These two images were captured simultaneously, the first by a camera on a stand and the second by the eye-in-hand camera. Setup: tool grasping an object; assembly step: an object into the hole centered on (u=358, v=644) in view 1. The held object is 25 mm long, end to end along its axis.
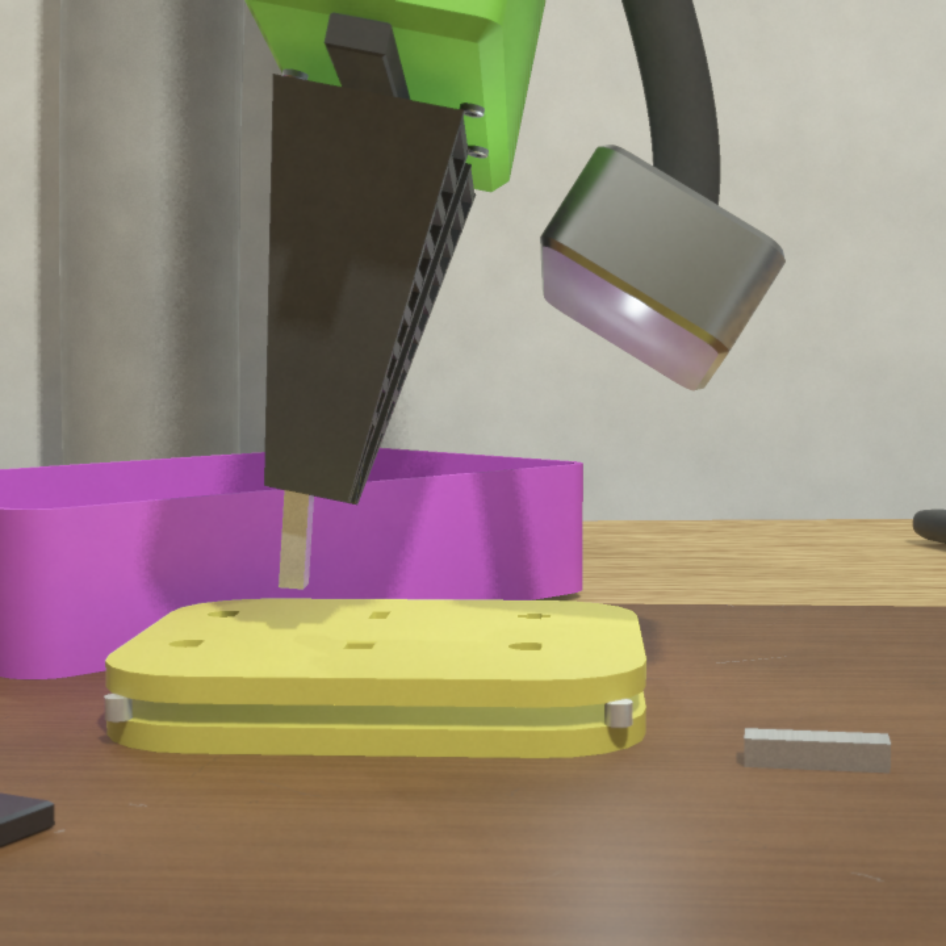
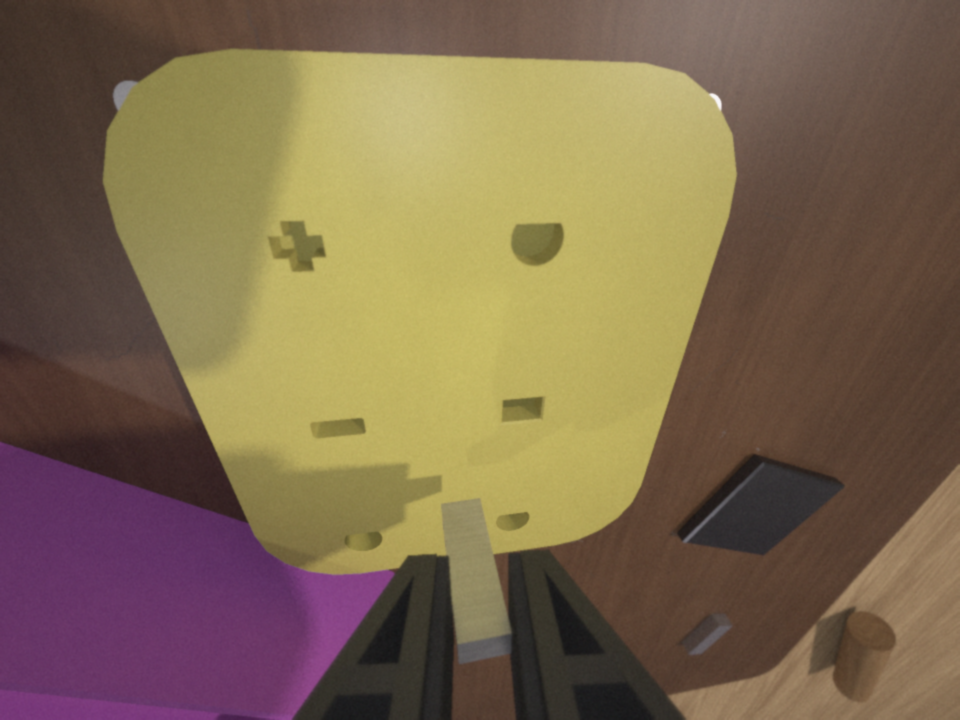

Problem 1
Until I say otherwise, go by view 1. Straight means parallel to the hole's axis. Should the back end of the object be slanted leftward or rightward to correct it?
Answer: It should be slanted leftward.
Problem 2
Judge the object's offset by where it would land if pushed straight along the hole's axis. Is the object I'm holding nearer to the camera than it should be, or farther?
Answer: It's farther than it should be.
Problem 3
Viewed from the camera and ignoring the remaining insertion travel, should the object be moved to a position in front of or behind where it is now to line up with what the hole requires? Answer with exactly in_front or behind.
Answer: in_front
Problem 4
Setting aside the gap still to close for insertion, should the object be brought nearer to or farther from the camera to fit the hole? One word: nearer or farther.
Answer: nearer
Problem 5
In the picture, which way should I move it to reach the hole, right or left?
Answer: right
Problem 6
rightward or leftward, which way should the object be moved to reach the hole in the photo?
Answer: rightward
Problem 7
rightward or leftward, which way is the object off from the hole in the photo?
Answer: leftward
